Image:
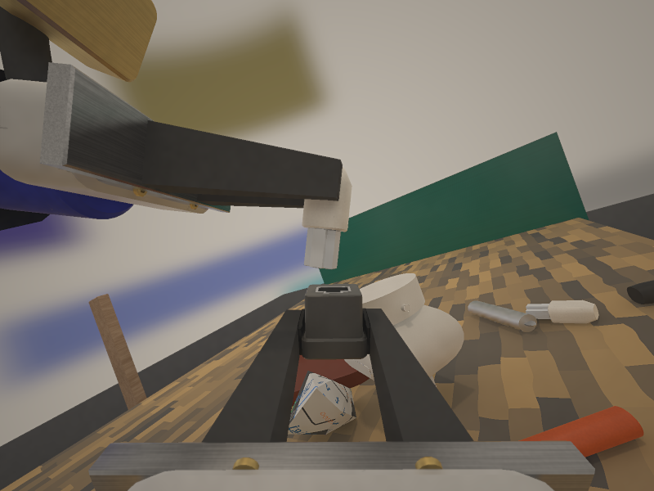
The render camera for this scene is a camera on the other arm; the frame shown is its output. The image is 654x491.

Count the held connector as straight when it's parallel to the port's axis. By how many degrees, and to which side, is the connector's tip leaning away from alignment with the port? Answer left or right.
7 degrees, left

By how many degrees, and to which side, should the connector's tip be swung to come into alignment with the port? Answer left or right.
7 degrees, right

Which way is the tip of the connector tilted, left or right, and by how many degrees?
Left, 7 degrees

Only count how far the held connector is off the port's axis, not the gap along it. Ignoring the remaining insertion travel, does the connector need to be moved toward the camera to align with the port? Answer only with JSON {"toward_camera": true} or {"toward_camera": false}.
{"toward_camera": false}

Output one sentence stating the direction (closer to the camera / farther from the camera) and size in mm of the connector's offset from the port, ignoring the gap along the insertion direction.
The connector is 3 mm closer to the camera.

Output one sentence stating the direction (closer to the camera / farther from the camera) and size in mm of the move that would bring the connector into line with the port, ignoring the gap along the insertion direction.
Move it 3 mm farther from the camera.

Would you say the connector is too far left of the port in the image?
Yes
